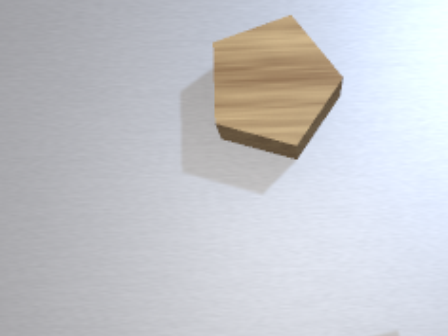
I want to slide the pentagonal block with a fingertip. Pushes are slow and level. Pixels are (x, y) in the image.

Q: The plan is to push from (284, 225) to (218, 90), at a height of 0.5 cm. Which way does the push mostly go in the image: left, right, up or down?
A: up

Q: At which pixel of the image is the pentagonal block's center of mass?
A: (272, 89)

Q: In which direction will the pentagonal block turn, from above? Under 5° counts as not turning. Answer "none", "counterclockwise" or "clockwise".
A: clockwise
